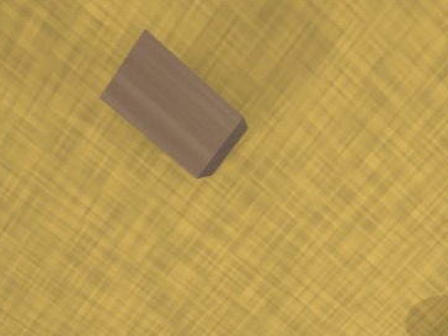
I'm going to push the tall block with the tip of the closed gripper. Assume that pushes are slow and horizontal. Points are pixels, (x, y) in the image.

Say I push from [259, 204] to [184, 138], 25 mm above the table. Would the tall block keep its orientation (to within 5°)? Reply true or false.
false
